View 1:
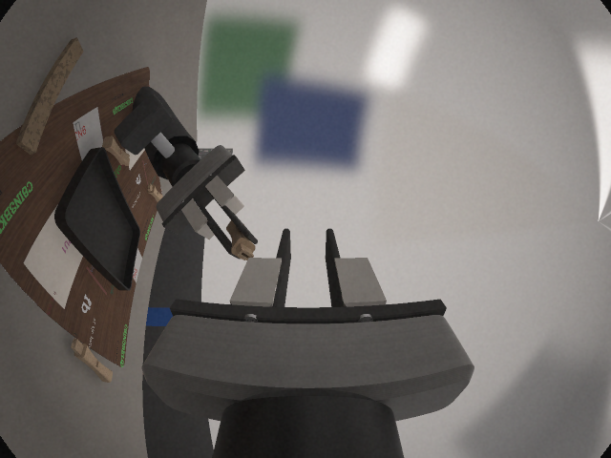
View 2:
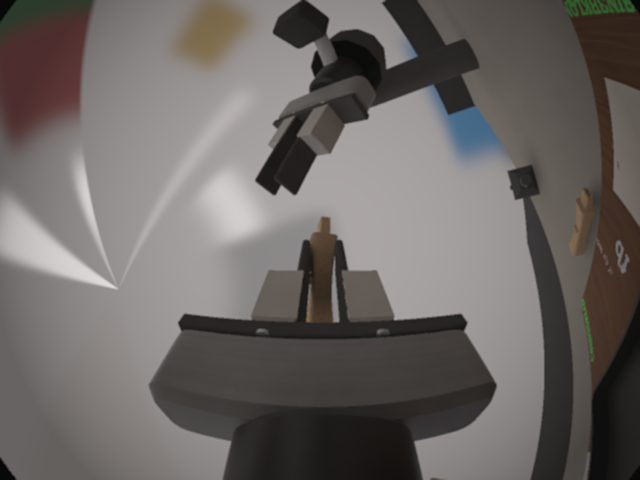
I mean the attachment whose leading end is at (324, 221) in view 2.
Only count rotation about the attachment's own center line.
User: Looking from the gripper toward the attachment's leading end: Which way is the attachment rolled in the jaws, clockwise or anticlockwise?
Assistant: clockwise
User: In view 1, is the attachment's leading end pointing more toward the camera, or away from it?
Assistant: toward
